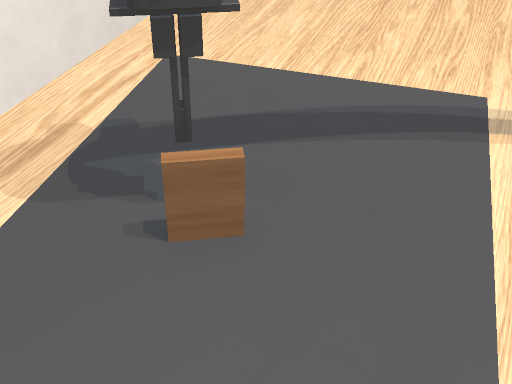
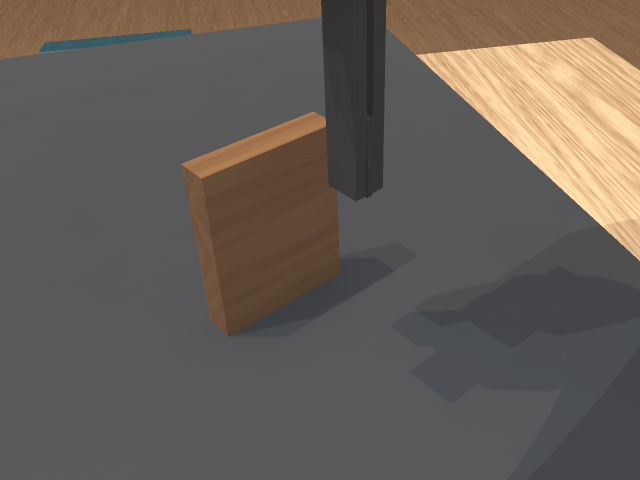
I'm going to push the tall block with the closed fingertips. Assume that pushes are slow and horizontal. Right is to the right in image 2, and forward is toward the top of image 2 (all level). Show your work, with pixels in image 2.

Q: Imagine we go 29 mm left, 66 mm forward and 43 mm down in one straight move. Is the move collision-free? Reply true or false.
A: Path of the gripper's tip: [355, 188] to [289, 193]
Height above the table: 69 mm to 26 mm
After 31 mm, a finger hits the tall block at [300, 136].
Answer: false
